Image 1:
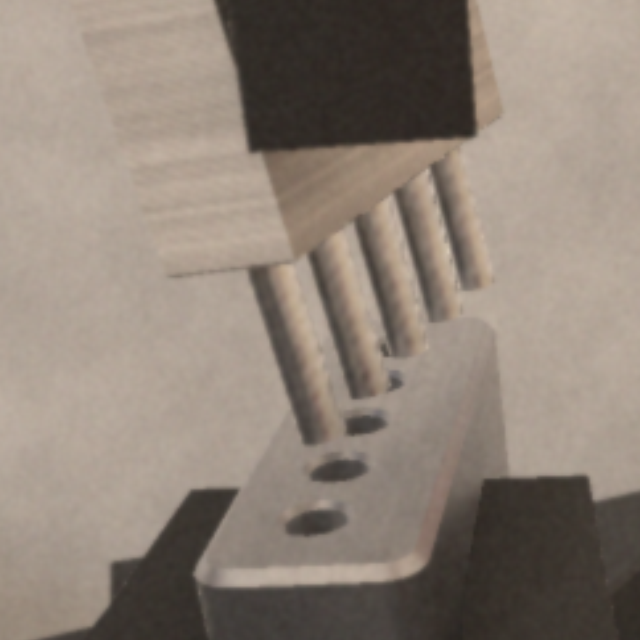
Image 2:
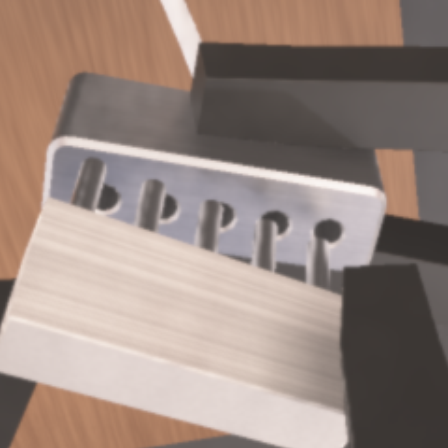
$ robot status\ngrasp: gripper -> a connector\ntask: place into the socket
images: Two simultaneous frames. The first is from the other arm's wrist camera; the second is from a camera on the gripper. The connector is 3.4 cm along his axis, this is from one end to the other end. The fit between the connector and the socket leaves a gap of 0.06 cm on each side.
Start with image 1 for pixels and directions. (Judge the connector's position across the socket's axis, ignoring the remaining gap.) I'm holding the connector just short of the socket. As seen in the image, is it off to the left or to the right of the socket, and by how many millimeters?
To the right, 4.6 mm
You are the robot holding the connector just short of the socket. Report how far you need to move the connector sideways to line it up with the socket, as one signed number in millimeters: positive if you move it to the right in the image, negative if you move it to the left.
-4.6 mm
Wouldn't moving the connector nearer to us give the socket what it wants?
Yes
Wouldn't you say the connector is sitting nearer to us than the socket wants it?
No
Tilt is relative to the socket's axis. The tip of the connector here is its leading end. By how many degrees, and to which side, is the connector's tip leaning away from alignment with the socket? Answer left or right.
8 degrees, right
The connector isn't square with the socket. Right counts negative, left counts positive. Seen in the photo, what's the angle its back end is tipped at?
8°
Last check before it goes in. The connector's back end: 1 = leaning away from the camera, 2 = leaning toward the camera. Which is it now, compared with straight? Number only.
1
